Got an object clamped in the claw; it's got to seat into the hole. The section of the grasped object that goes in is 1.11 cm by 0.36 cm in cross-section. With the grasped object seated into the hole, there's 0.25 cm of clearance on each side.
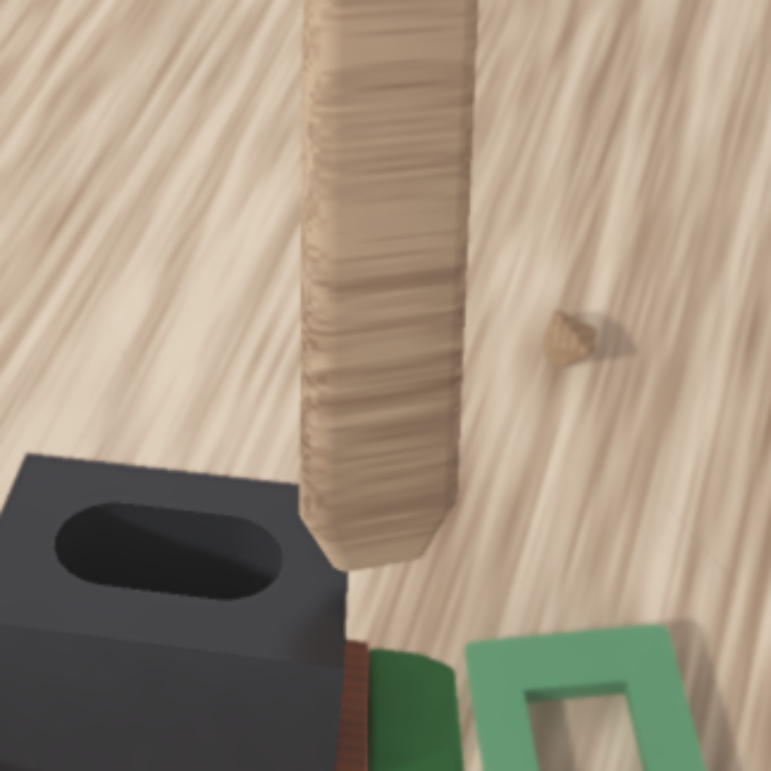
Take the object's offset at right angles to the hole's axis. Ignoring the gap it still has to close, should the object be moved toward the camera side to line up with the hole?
No
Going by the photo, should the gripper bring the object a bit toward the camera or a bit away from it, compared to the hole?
A bit away from the camera, 0.9 mm.
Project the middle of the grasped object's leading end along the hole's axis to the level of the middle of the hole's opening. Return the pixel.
x=375, y=577
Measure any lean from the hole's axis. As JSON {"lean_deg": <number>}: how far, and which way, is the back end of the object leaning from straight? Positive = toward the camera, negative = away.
{"lean_deg": -5}
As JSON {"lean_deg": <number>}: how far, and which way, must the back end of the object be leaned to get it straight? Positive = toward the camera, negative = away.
{"lean_deg": 5}
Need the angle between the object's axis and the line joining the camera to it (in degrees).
55
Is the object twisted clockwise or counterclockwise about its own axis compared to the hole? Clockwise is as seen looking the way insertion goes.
counterclockwise
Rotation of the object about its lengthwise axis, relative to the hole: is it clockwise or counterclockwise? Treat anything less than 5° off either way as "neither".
counterclockwise
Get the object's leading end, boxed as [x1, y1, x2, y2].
[331, 541, 424, 571]
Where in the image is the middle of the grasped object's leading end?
x=377, y=556
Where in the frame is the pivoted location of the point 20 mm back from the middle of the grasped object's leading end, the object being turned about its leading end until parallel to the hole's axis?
x=404, y=297
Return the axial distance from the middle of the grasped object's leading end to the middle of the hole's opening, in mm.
1.8
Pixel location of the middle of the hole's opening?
x=168, y=549
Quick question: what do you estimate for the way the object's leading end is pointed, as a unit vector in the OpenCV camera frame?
[0.01, 0.96, 0.27]
